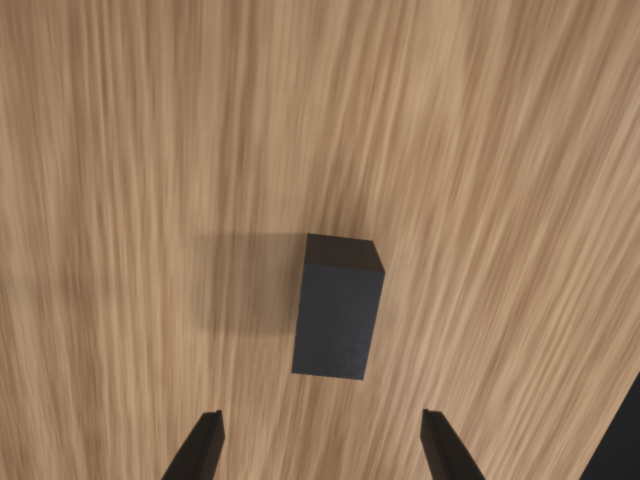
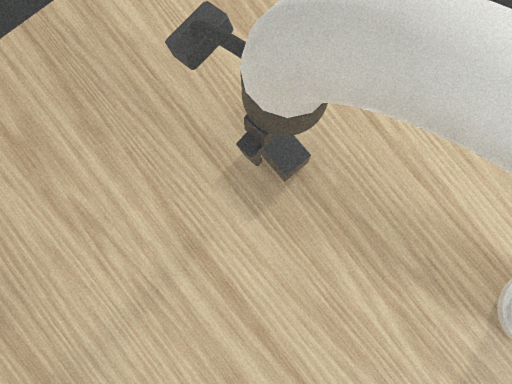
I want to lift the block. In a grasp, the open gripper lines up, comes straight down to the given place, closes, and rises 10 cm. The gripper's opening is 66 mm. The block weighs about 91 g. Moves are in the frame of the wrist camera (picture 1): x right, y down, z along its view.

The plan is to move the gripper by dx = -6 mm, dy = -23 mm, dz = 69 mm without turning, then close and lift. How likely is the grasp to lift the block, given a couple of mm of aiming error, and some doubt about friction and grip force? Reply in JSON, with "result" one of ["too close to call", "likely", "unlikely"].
{"result": "too close to call"}

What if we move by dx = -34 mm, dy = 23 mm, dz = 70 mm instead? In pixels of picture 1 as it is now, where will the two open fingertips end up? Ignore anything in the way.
(194, 398) and (318, 398)

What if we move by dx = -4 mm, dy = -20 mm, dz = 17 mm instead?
(225, 348) and (398, 347)

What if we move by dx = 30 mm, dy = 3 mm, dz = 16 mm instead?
(313, 409) and (487, 408)
